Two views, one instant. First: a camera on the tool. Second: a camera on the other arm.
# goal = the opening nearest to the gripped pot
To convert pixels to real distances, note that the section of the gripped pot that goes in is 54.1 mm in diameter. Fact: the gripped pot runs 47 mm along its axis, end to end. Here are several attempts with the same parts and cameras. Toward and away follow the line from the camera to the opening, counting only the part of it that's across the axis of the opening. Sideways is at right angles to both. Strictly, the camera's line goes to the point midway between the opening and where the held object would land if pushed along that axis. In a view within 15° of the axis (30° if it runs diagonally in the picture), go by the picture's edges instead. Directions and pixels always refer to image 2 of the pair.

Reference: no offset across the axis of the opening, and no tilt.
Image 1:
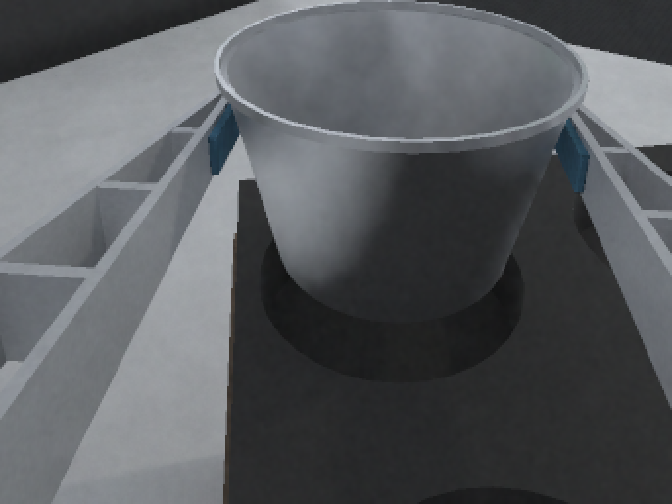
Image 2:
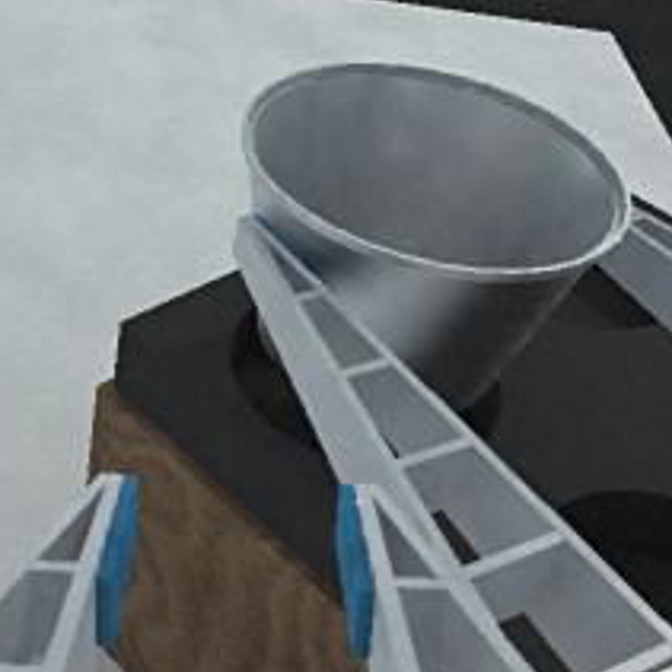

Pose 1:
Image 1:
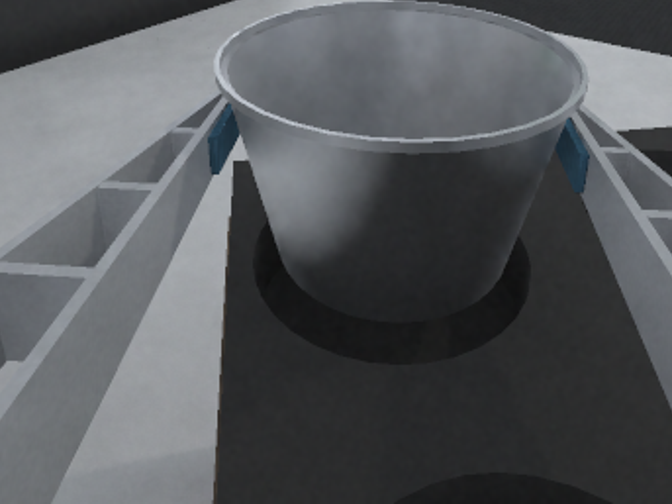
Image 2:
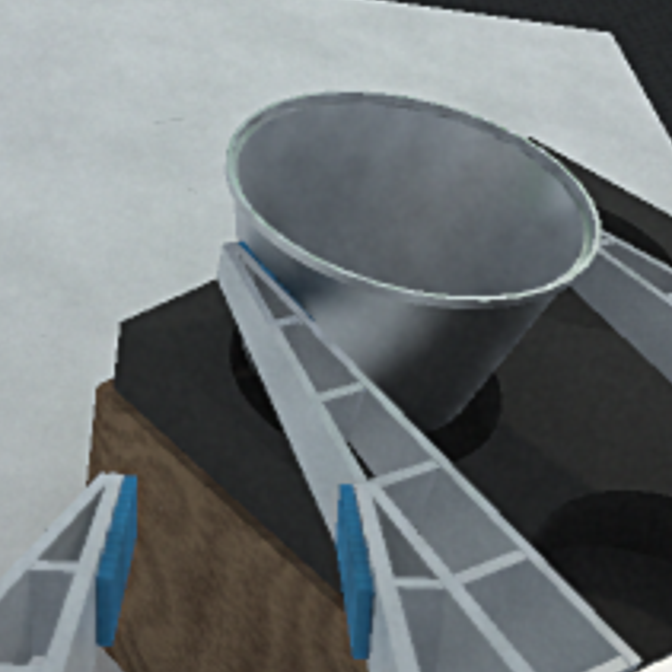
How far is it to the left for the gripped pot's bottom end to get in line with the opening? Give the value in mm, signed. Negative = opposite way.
-2.6
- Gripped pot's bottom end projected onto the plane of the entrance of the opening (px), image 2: (356, 358)

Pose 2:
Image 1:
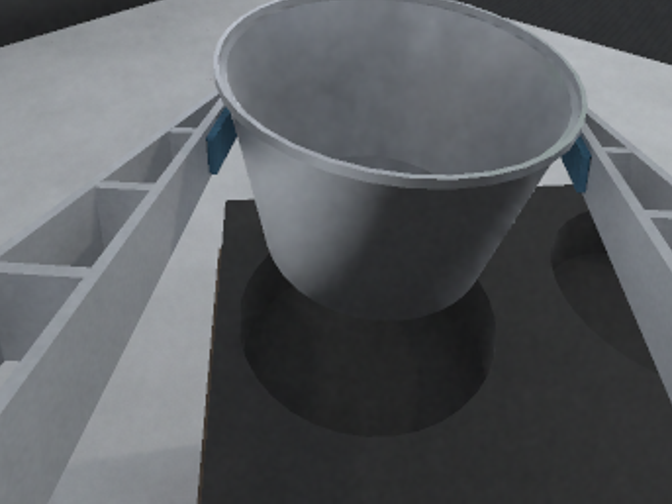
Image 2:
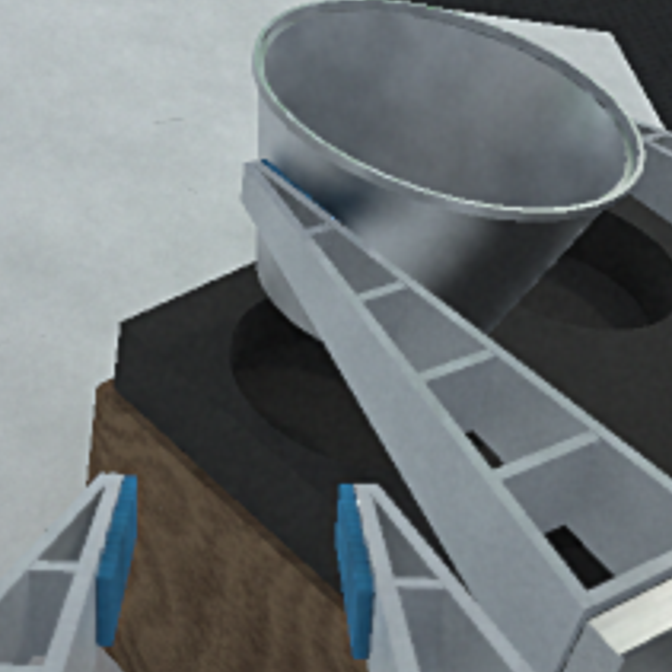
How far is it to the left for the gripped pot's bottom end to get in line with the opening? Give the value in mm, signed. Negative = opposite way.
-4.1
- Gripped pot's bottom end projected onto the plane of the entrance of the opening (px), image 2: (351, 353)

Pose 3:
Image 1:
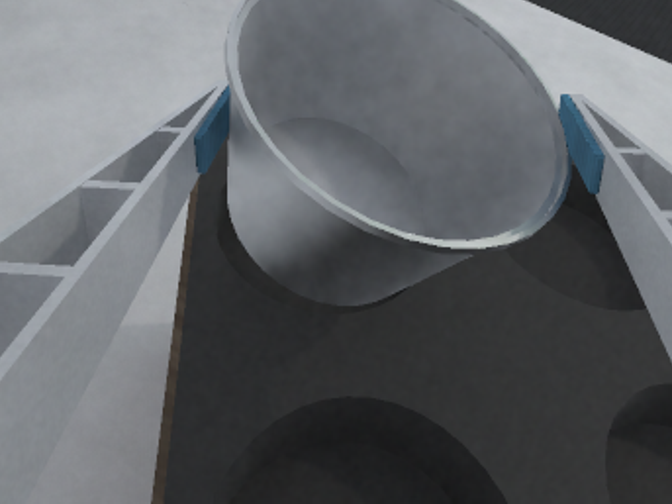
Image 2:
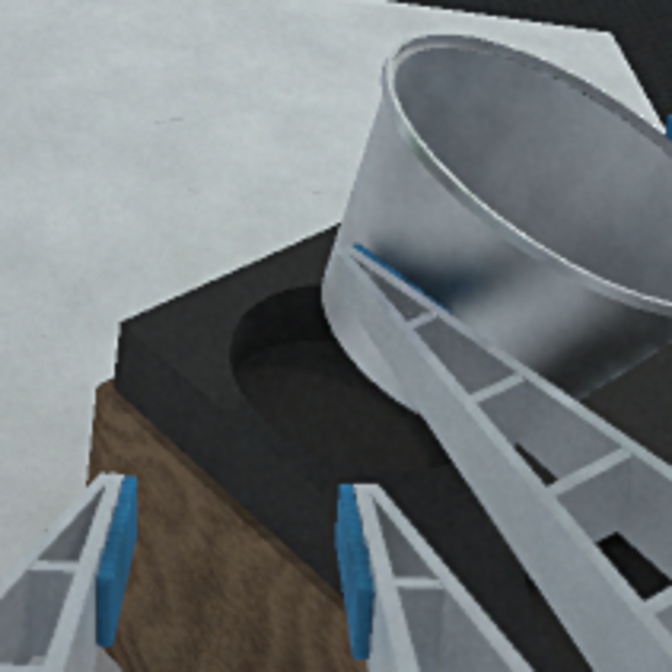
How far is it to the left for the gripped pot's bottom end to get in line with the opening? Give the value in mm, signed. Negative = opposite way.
12.5
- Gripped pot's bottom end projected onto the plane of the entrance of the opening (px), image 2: (408, 415)
